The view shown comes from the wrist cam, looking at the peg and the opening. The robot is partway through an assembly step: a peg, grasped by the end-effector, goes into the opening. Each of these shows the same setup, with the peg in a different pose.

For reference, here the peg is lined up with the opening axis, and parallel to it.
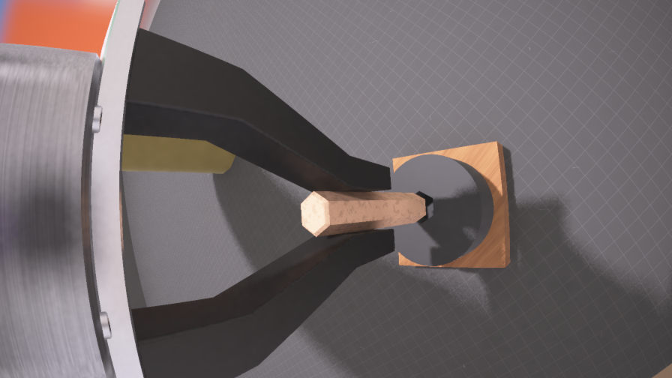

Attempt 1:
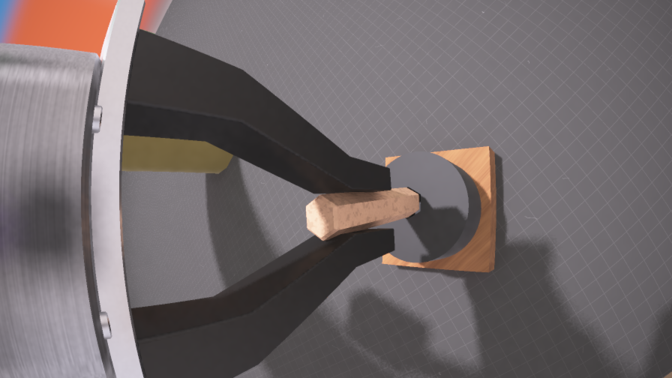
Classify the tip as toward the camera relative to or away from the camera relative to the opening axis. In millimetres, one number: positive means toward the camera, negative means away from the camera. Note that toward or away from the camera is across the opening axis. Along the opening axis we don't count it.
2
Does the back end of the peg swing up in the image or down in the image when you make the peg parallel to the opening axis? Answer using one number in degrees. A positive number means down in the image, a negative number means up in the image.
-8
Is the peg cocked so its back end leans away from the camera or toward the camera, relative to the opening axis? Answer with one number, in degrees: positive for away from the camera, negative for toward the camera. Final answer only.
-6

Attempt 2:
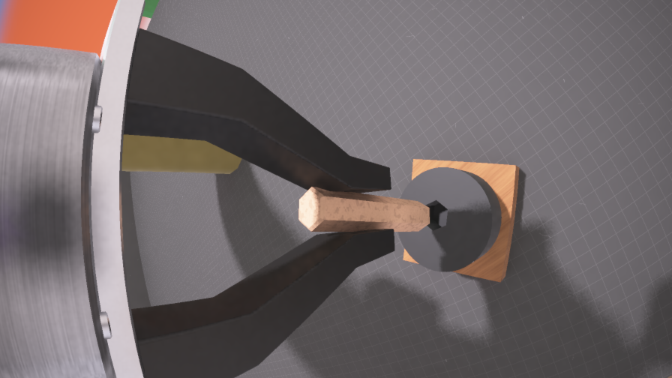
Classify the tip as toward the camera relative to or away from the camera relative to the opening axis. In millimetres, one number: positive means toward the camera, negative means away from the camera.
0
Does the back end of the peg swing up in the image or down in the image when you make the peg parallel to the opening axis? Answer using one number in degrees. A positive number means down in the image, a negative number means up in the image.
5
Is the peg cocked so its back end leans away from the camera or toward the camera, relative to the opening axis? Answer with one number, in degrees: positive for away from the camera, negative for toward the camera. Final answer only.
4

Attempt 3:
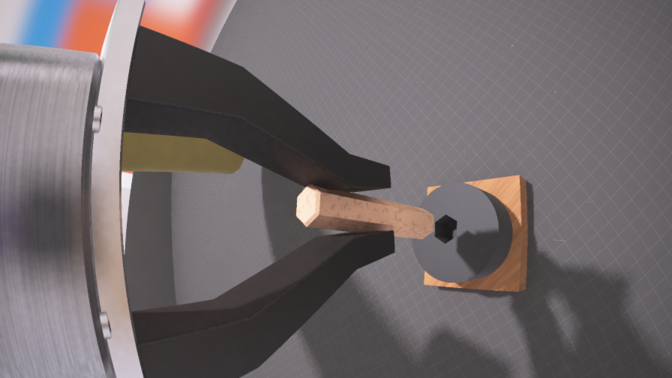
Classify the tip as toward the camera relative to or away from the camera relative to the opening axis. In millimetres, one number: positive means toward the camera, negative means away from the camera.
5
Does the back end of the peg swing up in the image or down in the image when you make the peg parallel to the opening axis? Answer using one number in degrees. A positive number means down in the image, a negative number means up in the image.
0
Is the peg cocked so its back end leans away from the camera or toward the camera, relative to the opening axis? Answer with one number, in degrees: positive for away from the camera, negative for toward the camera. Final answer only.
0

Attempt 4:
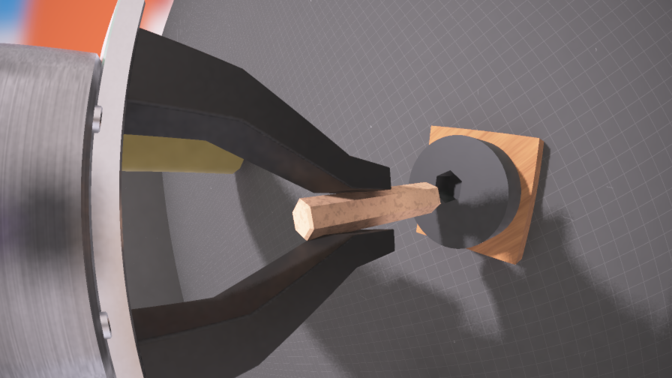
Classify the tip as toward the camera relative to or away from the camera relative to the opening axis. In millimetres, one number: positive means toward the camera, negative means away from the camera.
-3
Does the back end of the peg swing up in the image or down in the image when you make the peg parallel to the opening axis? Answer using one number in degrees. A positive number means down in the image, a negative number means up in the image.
-3
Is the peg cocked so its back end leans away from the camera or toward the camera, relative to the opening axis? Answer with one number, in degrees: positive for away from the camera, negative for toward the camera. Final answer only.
8

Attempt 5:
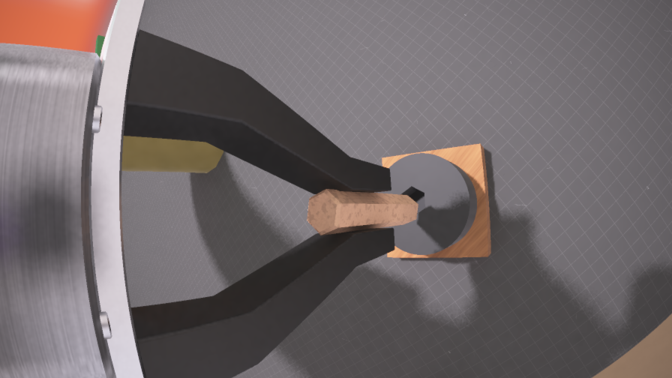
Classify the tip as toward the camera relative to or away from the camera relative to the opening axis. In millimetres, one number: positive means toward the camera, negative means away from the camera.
3
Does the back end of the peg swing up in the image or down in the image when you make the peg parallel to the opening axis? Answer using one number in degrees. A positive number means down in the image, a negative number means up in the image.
0
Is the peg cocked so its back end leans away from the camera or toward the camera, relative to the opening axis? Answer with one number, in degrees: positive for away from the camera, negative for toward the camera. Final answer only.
0

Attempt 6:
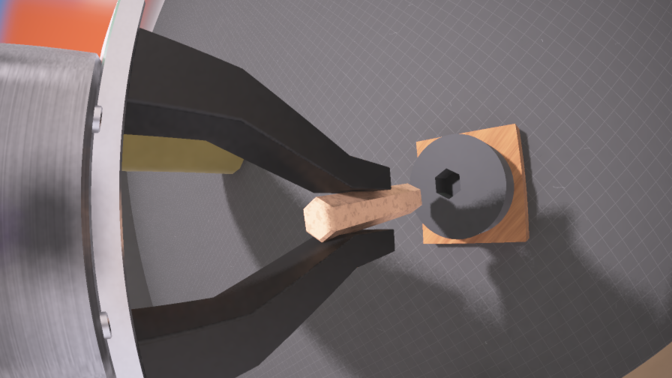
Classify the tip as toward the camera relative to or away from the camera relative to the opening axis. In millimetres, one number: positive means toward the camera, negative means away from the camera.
-10
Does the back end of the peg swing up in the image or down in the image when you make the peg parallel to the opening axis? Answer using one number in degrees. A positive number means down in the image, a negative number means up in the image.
-5
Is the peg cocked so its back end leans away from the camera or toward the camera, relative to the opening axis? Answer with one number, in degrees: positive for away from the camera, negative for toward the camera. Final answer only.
-4

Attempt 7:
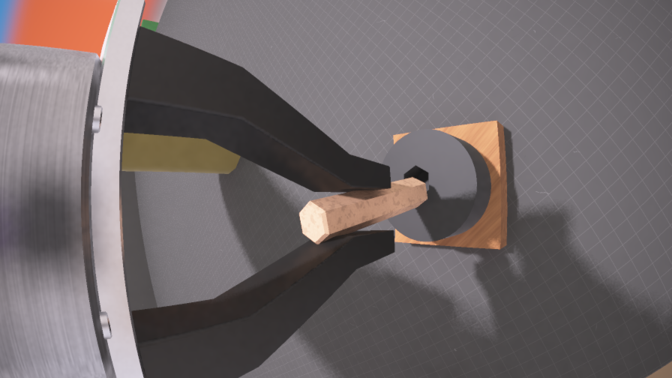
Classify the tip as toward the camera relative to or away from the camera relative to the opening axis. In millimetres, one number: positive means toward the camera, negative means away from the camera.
3
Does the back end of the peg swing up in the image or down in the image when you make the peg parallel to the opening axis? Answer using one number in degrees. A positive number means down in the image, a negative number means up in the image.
-9
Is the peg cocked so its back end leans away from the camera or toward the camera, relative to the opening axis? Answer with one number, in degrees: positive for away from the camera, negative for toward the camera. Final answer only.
-1
